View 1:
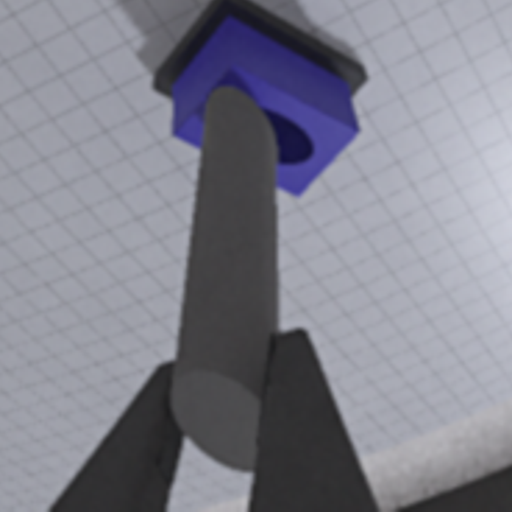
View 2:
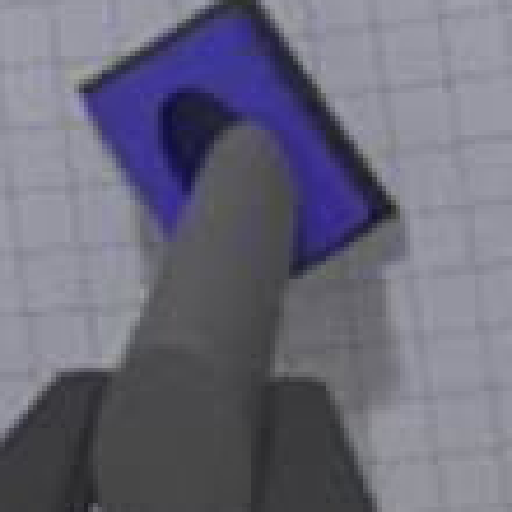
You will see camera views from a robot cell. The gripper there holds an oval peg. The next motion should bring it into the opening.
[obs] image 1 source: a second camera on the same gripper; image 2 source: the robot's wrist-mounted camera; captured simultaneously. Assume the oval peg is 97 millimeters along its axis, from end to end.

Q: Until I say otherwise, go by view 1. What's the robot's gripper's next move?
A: Tilt the oval peg's rear end 3.8° right and 7.8° away from the camera, pivoting on its tip. Turn it 33.0° counterclockwise, as seen from its rear end. Move the oval peg 6.6 mm right and 4.9 mm away from the camera. Then push it straight in.

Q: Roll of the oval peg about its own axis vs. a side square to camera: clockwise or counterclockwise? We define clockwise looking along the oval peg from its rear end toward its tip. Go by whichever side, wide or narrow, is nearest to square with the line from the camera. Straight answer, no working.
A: Counterclockwise
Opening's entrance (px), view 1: (267, 135)
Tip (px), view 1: (241, 133)
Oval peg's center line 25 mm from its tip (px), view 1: (238, 188)
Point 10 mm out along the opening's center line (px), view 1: (270, 160)
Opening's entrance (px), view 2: (220, 165)
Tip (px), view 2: (247, 209)
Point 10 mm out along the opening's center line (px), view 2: (212, 172)
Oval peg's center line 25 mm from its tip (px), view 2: (233, 257)
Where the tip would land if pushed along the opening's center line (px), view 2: (249, 206)
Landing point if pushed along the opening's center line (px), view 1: (240, 123)

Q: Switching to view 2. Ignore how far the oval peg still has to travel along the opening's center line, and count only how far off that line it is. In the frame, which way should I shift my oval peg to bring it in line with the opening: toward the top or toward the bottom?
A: top

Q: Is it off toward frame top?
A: No
